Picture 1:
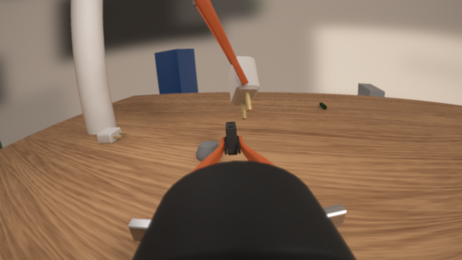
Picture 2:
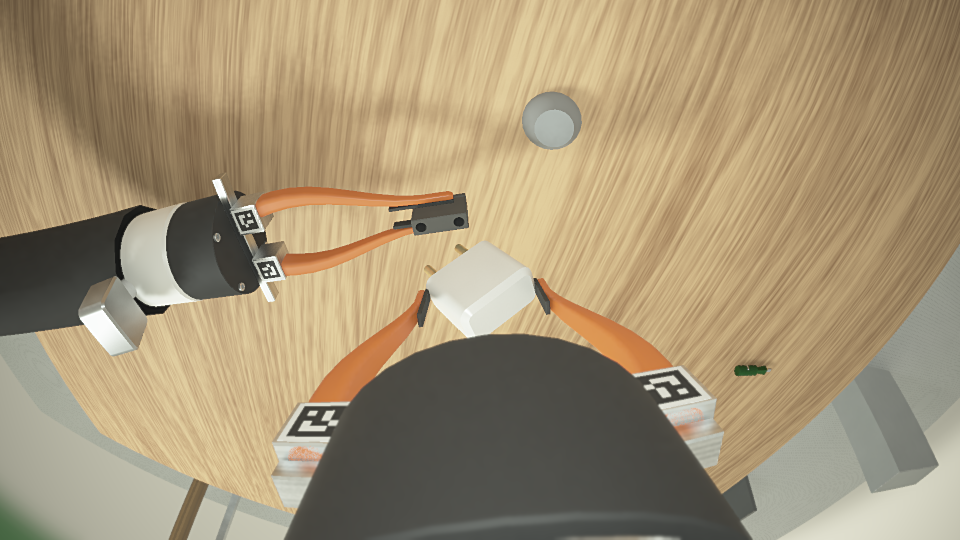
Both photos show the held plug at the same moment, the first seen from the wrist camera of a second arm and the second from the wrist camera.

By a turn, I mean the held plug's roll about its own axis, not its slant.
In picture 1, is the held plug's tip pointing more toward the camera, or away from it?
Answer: toward

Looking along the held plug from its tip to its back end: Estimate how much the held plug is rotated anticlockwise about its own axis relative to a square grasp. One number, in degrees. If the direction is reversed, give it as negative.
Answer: -14

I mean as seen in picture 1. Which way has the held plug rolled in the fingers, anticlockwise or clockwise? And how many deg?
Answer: clockwise, 14°

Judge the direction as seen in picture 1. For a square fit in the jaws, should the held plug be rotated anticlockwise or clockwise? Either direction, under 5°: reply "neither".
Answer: anticlockwise

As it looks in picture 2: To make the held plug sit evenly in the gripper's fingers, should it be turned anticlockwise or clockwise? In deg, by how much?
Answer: clockwise, 14°
